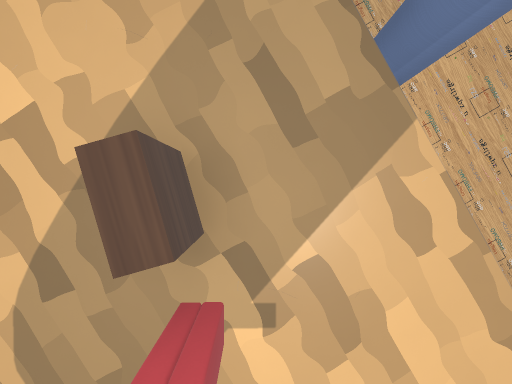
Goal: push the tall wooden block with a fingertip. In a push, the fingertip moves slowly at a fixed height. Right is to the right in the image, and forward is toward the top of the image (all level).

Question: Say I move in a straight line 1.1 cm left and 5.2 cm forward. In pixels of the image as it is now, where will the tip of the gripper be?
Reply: (177, 212)

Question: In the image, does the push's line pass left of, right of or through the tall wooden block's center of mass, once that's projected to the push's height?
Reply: Right of it

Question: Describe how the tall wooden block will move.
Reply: It slides, and turns counterclockwise by about 20° (seen from above).

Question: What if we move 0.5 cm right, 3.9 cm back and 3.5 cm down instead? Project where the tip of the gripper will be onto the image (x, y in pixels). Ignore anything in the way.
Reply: (220, 359)

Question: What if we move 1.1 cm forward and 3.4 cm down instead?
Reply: (212, 276)
